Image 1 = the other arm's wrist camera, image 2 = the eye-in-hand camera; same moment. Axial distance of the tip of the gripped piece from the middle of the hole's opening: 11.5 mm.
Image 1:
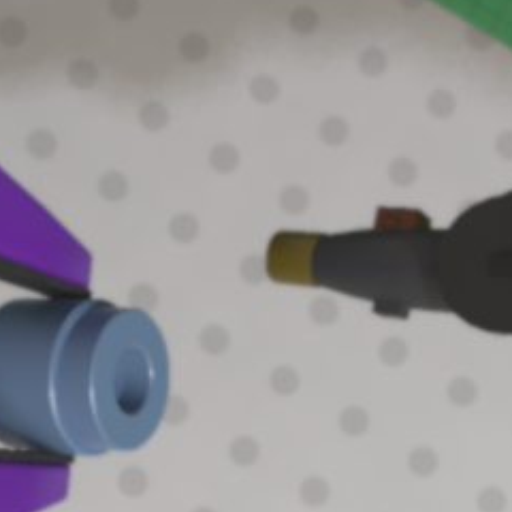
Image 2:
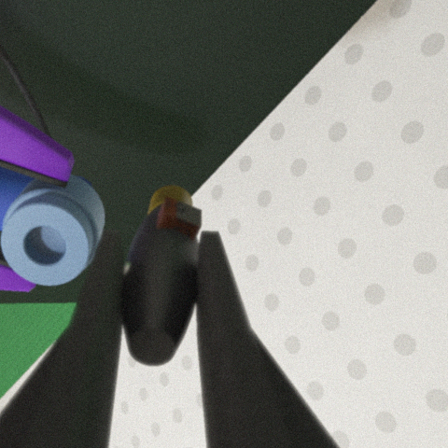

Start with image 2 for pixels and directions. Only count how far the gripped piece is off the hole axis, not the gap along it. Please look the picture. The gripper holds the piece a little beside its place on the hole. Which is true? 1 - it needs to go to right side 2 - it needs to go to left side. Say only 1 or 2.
2
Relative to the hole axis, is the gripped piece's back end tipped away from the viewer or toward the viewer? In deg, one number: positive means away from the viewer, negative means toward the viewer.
6
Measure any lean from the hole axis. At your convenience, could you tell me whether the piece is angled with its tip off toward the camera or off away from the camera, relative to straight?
Toward
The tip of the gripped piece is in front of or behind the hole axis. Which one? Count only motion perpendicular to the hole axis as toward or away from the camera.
in front
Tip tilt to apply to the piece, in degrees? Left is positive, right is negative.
+2°
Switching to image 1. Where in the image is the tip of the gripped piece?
x=277, y=256
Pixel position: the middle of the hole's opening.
x=133, y=380
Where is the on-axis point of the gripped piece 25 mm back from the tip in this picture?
x=411, y=268
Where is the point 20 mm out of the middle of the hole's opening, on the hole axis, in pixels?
x=243, y=386
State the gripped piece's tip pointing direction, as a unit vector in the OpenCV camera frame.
[-0.81, -0.19, 0.56]
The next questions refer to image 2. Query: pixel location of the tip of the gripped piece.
x=171, y=204
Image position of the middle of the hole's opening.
x=45, y=246
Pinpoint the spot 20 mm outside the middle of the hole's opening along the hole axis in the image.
x=27, y=280
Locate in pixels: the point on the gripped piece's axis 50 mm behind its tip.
x=152, y=344
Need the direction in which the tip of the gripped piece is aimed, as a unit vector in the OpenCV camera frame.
[0.12, -0.53, 0.84]
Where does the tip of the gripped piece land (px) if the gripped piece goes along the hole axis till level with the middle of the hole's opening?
x=171, y=189
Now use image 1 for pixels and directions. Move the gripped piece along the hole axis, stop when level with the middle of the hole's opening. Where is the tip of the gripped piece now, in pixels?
x=221, y=257
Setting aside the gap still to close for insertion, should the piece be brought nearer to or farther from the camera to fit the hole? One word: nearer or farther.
nearer
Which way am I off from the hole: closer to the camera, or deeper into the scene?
Deeper into the scene.
